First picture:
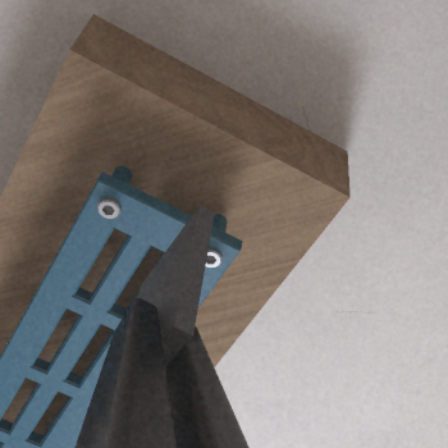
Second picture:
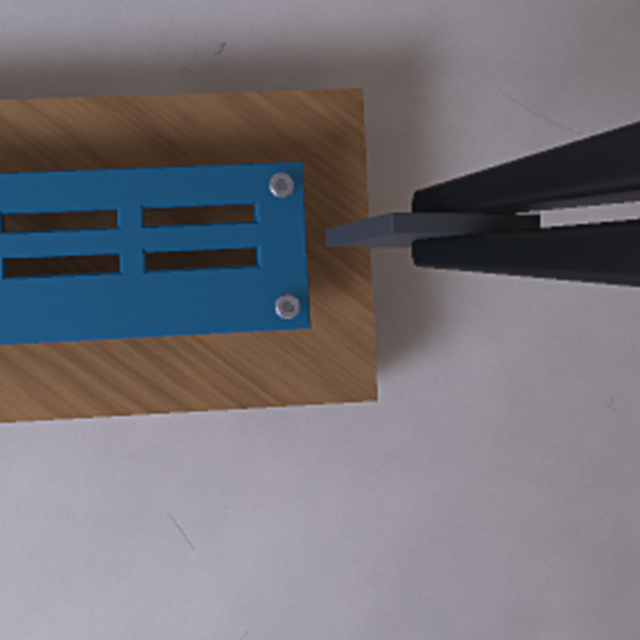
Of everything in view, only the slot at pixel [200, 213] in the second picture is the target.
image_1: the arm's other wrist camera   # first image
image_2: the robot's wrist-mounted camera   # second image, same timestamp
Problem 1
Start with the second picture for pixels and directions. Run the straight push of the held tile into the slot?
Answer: Not yet. Tilt the held tile's rear end 2 degrees to the left, pivoting on its leading end. Twist it 3 degrees anticlockwise, as seen from its rear end. Move the held tile 35 mm to the left and 7 mm toward the top of the picture. Then slide it straight in.
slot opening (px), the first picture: [100, 267]
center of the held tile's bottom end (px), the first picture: [176, 250]
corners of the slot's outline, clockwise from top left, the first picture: [113, 229], [129, 236], [88, 302], [74, 295]
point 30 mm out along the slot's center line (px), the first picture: [68, 353]
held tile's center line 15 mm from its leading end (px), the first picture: [165, 296]
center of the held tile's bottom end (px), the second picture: [385, 238]
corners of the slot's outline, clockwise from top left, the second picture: [143, 207], [255, 202], [256, 220], [144, 225]
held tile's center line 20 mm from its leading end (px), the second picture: [426, 231]
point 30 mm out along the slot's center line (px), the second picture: [219, 199]
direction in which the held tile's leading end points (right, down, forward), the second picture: [-0.11, 0.00, 0.99]
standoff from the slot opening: 24 mm
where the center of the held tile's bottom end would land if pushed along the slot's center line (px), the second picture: [350, 245]
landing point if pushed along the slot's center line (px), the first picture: [192, 187]
